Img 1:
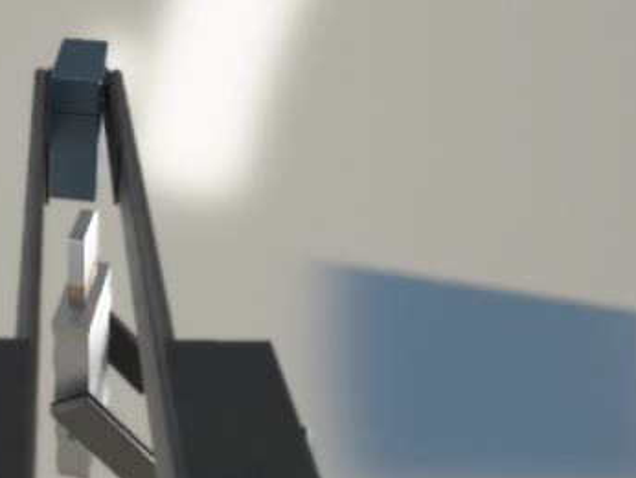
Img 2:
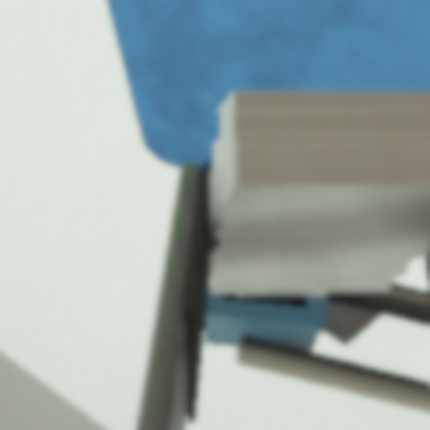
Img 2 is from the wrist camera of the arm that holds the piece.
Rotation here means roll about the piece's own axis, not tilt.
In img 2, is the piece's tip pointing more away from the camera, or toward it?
away

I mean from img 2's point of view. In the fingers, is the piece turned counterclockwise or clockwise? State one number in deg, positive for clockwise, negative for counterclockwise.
-2

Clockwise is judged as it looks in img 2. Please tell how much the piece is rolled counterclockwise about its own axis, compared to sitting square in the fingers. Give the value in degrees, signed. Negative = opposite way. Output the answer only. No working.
2
